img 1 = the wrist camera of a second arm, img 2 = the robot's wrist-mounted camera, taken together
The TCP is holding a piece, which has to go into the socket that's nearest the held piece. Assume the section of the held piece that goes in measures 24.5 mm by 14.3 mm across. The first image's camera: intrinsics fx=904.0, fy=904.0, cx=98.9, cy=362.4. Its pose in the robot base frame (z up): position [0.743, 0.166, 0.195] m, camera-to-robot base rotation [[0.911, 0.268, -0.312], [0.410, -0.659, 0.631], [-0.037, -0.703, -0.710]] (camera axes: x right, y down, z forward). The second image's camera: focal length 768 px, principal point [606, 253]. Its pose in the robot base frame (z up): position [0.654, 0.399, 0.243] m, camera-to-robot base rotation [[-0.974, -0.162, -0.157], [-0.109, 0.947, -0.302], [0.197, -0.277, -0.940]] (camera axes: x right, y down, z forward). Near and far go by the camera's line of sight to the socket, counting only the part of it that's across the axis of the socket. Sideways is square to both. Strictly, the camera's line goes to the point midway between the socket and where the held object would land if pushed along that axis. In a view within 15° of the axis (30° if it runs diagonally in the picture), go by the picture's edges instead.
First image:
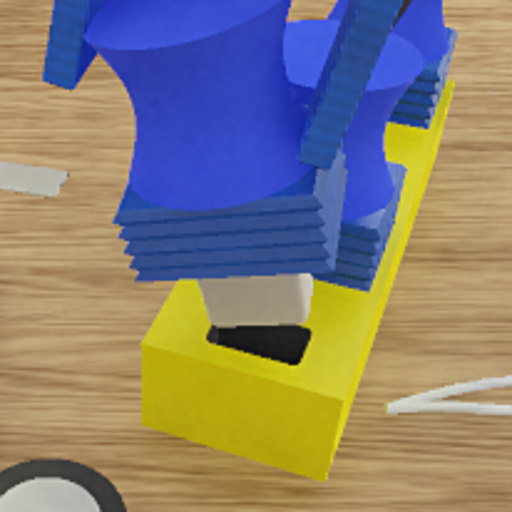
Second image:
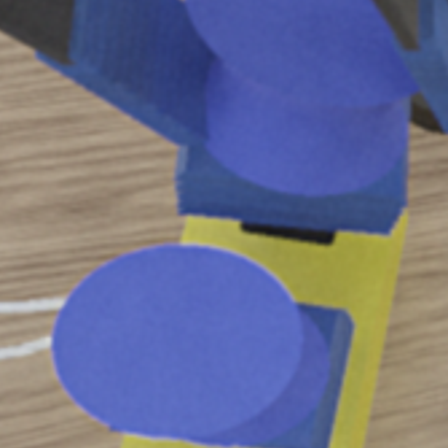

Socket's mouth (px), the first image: [259, 335]
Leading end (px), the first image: [261, 306]
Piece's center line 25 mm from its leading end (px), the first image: [242, 229]
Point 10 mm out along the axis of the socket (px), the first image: [262, 306]
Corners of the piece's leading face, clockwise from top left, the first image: [221, 289], [311, 285], [305, 324], [211, 326]
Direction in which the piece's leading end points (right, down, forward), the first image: [0.30, 0.67, 0.68]
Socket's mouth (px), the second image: [292, 214]
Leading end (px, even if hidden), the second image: [285, 201]
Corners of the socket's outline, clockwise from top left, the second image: [251, 180], [345, 196], [333, 247], [237, 232]
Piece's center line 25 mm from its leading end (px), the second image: [295, 158]
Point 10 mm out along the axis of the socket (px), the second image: [285, 201]
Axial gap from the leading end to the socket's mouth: 10.2 mm
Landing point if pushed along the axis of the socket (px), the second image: [293, 213]
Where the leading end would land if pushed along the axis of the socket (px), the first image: [258, 335]

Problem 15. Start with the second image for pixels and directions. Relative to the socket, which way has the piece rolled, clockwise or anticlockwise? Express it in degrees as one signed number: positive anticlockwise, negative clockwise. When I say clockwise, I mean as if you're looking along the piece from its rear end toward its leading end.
9

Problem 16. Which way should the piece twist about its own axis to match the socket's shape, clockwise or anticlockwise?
Clockwise

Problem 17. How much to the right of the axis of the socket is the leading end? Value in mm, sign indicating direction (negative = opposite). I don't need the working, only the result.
0.2

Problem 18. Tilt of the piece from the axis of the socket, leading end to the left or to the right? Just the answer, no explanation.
Left

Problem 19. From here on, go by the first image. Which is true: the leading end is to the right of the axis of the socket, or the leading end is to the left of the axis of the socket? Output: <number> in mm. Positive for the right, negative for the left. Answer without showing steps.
-0.2
